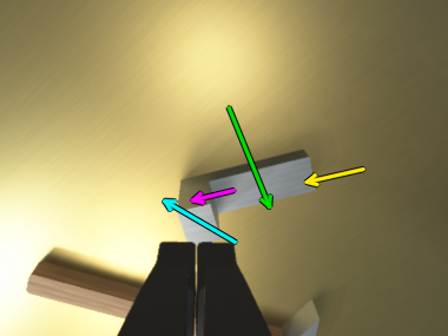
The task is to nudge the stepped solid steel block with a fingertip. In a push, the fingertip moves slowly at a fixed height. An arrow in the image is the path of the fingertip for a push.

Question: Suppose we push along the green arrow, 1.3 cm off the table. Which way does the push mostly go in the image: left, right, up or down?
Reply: down

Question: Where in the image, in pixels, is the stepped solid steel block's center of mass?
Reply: (231, 193)

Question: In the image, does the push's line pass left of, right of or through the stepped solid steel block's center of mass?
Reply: Right of it

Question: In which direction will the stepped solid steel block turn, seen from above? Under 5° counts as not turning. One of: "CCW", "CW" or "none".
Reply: CW
